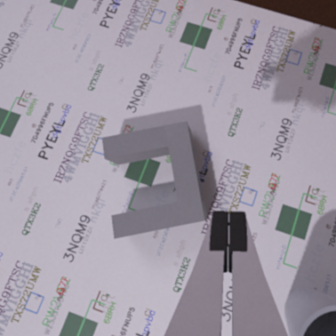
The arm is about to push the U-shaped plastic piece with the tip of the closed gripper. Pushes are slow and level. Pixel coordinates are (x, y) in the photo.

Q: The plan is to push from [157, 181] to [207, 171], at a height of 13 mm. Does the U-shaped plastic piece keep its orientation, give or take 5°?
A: Yes
